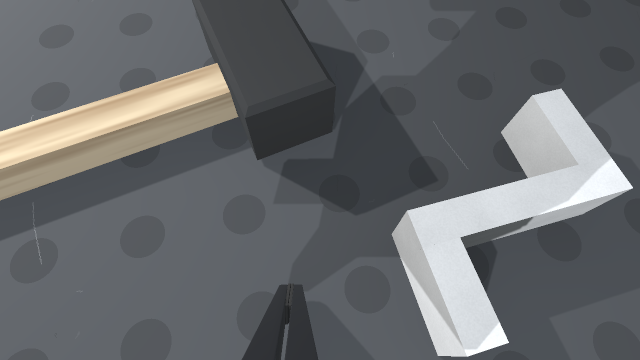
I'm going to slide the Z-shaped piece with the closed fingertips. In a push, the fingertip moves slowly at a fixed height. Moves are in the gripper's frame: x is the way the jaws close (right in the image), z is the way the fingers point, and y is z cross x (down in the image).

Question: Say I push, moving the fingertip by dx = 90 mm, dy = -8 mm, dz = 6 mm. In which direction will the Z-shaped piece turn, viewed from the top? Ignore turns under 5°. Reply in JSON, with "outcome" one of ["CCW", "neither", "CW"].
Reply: {"outcome": "CCW"}

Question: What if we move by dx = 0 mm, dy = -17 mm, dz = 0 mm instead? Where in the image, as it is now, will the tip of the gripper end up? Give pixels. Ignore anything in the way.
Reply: [290, 255]

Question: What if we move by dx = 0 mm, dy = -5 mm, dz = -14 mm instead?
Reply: [289, 297]
